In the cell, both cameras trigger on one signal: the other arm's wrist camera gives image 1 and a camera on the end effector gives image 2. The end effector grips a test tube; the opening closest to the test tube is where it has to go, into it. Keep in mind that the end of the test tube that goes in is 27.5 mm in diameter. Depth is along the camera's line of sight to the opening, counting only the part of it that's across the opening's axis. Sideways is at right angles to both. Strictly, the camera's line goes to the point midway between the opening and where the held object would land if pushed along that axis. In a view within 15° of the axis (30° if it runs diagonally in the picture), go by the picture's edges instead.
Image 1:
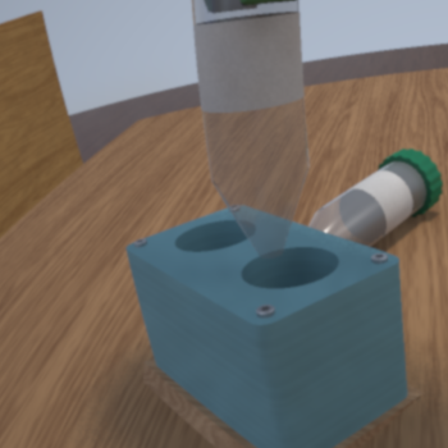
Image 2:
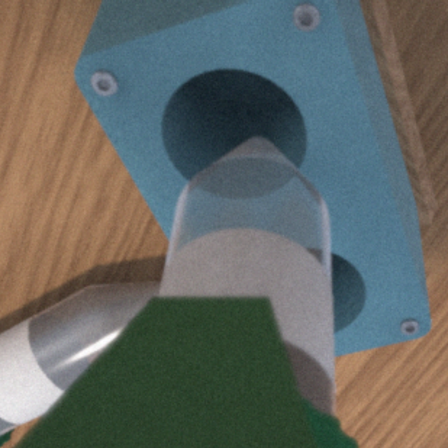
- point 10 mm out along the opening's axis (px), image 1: (285, 234)

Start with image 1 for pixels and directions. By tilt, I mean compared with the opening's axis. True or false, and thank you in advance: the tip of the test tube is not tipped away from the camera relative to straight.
False

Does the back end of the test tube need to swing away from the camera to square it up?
Yes
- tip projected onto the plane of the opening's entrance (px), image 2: (260, 137)
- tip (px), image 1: (271, 253)
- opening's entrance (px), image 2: (234, 138)

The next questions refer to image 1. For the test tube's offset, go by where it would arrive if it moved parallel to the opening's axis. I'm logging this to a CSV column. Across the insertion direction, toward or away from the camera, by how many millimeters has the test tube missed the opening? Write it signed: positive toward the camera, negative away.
2

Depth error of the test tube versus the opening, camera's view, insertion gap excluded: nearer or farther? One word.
nearer
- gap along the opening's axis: 0.6 cm
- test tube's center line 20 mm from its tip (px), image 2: (254, 211)
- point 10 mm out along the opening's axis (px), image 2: (231, 166)
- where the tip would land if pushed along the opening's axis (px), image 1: (273, 271)

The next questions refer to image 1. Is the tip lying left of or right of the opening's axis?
left

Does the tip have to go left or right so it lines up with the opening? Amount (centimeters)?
0.5 cm right
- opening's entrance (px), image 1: (289, 266)
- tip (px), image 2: (258, 152)

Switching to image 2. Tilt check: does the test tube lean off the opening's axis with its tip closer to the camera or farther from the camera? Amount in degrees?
2 degrees farther

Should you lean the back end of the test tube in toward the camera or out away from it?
away
